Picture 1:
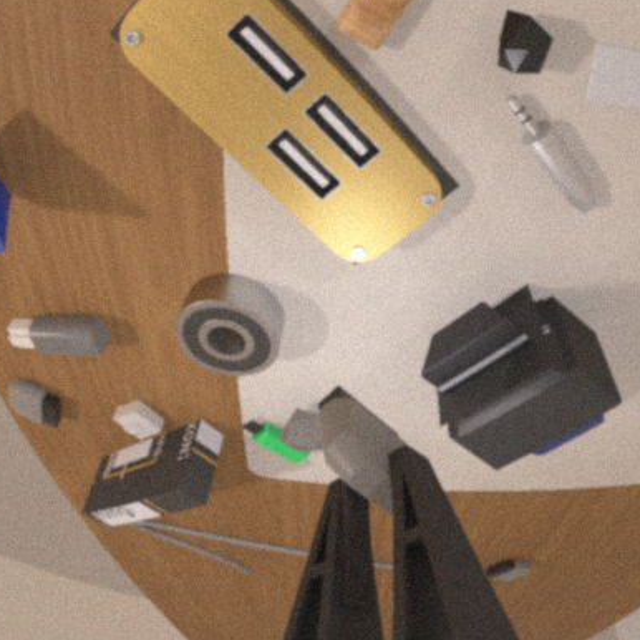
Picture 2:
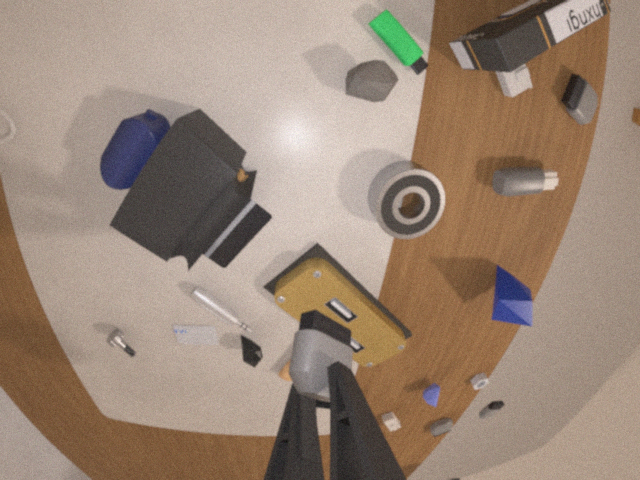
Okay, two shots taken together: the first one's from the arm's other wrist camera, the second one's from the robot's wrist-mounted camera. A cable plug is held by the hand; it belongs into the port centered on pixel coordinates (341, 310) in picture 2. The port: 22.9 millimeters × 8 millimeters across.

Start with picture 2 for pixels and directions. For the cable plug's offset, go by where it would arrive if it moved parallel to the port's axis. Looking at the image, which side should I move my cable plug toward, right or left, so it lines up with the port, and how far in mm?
Right, 7.3 mm
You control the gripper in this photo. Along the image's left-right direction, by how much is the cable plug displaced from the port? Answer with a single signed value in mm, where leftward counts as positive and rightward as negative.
+7.3 mm
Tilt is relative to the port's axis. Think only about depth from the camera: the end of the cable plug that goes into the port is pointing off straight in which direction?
Toward the camera
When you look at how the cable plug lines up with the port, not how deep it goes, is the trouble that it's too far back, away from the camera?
No
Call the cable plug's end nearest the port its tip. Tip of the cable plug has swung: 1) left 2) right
2
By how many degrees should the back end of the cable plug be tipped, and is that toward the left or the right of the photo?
11°, toward the right.
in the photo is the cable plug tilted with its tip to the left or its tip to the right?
right
